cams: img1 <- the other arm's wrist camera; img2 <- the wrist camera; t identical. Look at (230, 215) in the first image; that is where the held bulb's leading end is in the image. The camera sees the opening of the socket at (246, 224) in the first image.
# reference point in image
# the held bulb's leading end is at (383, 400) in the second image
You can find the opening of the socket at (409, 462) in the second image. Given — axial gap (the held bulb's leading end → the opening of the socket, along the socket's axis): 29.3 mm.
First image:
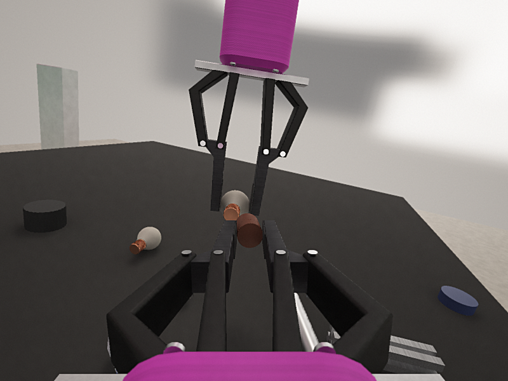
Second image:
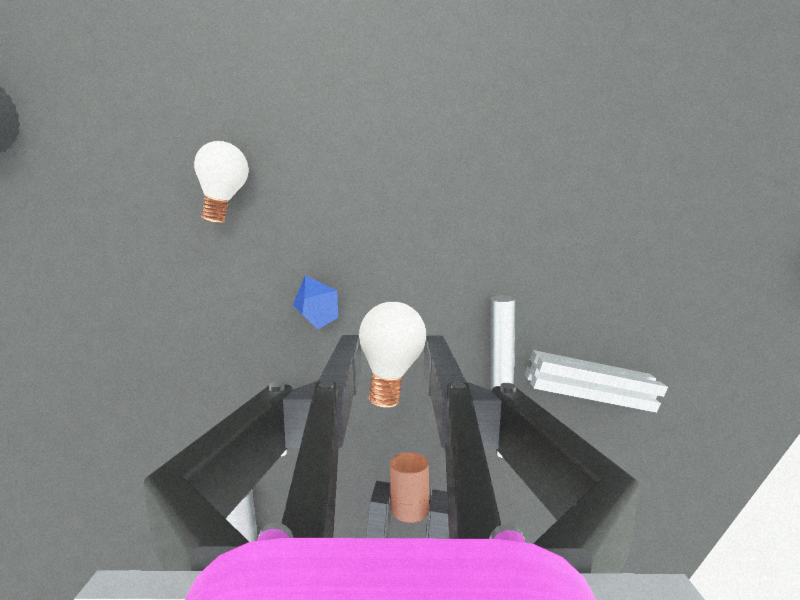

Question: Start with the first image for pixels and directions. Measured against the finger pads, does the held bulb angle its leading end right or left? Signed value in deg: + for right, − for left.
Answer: -7
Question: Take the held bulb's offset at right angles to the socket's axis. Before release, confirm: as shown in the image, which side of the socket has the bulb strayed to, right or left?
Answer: Left
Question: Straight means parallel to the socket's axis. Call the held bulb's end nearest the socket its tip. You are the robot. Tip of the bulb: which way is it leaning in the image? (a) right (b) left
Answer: b
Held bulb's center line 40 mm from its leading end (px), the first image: (235, 202)
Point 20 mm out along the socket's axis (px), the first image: (244, 216)
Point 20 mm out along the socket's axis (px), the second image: (408, 421)
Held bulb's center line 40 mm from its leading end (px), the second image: (395, 316)
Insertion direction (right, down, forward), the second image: [0.02, 0.99, 0.16]
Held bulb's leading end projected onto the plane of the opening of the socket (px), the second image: (385, 460)
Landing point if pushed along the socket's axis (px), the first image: (232, 226)
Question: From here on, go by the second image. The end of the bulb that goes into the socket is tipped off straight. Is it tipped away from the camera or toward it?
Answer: away
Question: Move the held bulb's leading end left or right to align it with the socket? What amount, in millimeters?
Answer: Right, 11.0 mm
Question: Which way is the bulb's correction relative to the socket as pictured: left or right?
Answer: Right
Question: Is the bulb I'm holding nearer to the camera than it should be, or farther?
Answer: It's farther than it should be.
